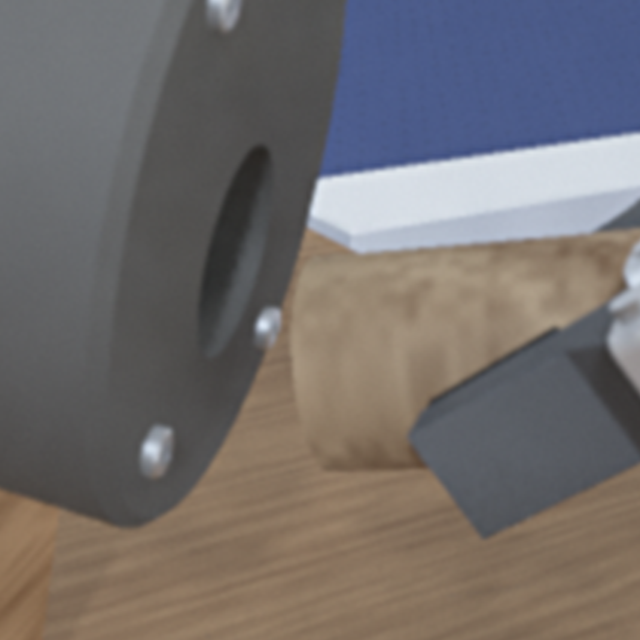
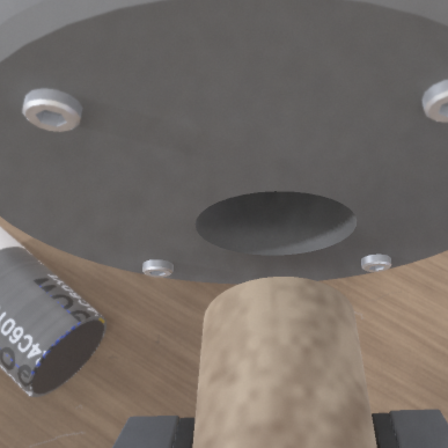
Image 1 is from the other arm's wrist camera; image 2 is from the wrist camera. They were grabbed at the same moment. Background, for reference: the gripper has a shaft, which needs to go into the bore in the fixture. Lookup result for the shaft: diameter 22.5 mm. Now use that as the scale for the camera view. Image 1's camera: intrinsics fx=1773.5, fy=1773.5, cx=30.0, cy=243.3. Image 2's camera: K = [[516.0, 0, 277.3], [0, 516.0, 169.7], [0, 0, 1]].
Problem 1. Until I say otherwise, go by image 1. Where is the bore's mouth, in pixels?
(236, 251)
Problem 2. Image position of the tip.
(325, 363)
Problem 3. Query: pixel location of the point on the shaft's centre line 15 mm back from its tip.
(470, 355)
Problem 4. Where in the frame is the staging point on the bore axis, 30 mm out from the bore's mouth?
(525, 325)
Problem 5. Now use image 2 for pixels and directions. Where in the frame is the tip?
(279, 322)
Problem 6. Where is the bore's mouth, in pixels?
(276, 227)
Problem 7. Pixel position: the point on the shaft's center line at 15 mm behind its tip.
(283, 426)
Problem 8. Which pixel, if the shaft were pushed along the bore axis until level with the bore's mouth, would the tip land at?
(277, 251)
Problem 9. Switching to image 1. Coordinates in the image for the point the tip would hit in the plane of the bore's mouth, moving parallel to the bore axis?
(223, 335)
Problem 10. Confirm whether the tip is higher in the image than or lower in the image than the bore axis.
lower
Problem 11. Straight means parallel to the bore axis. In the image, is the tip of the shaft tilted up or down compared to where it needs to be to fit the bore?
down
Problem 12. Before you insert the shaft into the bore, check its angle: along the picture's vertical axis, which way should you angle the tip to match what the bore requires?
Up
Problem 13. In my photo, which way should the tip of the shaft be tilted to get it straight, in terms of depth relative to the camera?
Toward the camera
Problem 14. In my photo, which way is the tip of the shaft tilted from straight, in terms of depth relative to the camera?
Away from the camera
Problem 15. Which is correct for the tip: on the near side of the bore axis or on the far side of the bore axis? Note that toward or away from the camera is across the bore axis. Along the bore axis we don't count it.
far side
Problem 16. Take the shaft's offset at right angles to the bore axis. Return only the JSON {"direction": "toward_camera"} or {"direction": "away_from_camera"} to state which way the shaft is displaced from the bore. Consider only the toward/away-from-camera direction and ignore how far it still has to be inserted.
{"direction": "away_from_camera"}
